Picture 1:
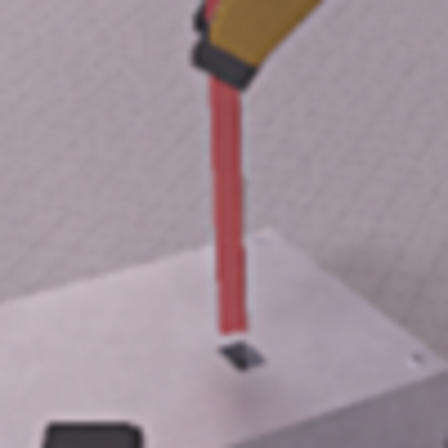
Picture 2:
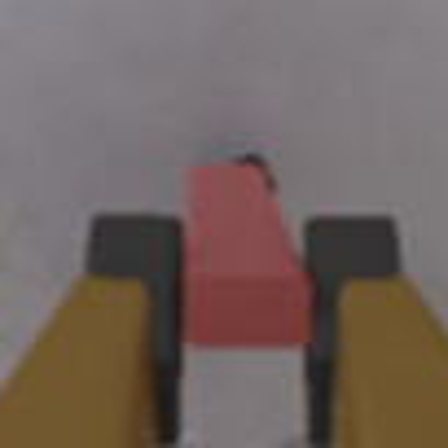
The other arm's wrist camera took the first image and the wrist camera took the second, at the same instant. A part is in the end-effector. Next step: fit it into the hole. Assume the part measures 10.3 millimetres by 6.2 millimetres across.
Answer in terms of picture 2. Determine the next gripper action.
Twist the part 28° counterclockwise, as seen from its tail end. Shift the part 0.9 mm right and 1.5 mm down in the image. Then push it straight in.
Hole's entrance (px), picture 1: (242, 355)
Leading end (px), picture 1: (233, 323)
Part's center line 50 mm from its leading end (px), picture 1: (225, 100)
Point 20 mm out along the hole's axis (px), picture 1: (238, 273)
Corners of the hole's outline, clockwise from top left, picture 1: (213, 348), (244, 339), (270, 362), (239, 372)
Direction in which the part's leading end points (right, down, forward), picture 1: [-0.01, 0.94, 0.35]
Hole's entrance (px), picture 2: (233, 191)
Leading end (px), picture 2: (225, 188)
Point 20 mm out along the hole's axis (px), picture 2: (232, 212)
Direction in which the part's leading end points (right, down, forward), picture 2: [-0.11, 0.04, 0.99]
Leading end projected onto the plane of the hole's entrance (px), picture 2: (226, 180)
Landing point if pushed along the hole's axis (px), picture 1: (234, 358)
